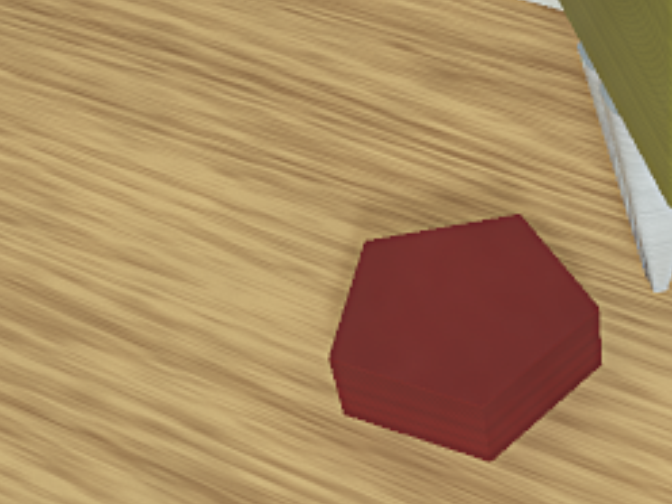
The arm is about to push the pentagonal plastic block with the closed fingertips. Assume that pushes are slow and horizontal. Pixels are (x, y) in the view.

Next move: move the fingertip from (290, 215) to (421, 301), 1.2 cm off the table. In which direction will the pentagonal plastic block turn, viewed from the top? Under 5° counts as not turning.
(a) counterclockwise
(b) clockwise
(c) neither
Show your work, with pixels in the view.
In the view, it goes mostly right.
The center of mass is at (463, 330).
The push's line passes through the center of mass.
Pushing right, through the center of mass, slides it with almost no turn.
Answer: c
